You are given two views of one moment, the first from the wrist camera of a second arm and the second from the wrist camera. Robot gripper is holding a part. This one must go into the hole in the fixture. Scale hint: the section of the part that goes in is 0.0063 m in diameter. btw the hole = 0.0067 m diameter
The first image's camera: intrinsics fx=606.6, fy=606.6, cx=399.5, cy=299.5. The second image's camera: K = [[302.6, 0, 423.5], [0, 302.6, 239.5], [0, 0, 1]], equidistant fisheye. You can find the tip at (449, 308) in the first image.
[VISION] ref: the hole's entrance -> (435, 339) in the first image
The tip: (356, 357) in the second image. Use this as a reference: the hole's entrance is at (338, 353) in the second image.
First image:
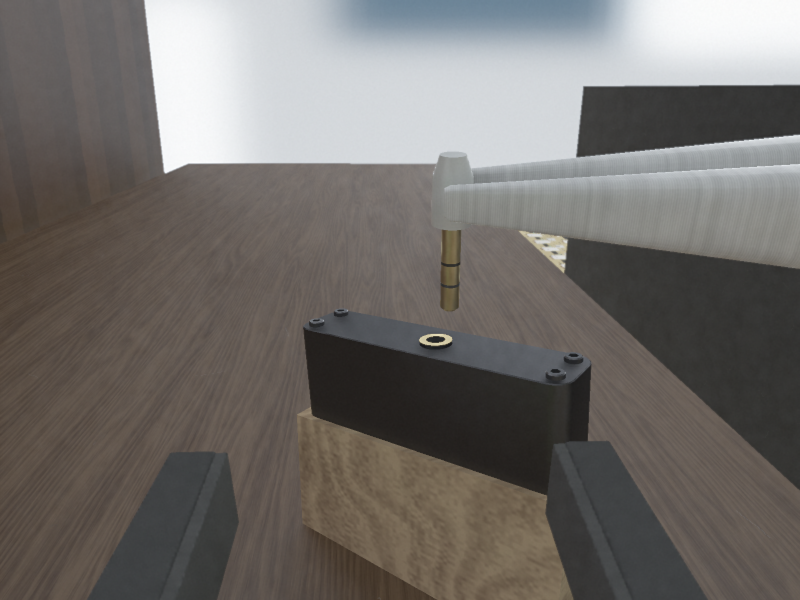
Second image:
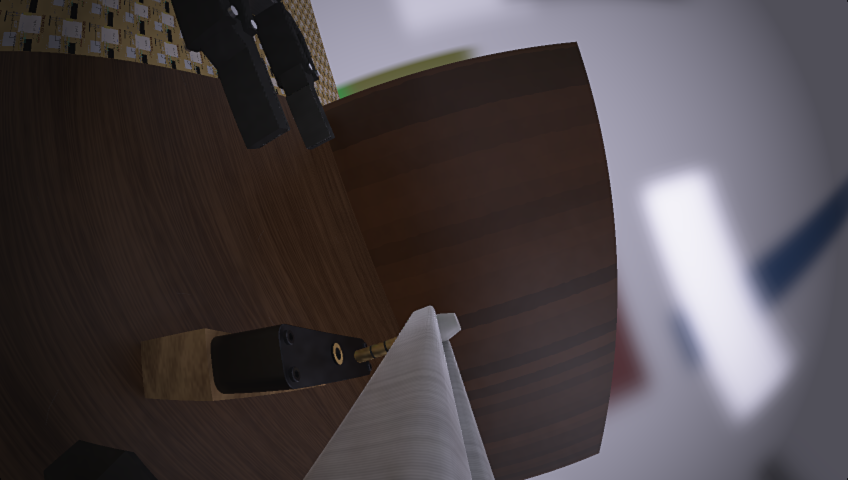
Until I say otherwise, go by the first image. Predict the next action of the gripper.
Swing the part's back end 2 degrees left and 9 degrees to the far side, pivoting on its tip. Shift the part 4.9 mm left and 1.2 mm to the near side. Then slide it straight in.
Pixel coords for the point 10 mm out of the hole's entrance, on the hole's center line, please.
(434, 311)
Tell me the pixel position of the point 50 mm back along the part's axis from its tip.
(453, 160)
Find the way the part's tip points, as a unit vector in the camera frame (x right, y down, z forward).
[0.01, 0.90, 0.43]
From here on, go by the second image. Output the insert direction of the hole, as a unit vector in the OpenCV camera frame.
[-0.97, 0.26, 0.02]
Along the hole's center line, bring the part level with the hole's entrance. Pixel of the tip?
(336, 360)
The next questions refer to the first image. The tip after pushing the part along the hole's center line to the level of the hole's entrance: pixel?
(450, 337)
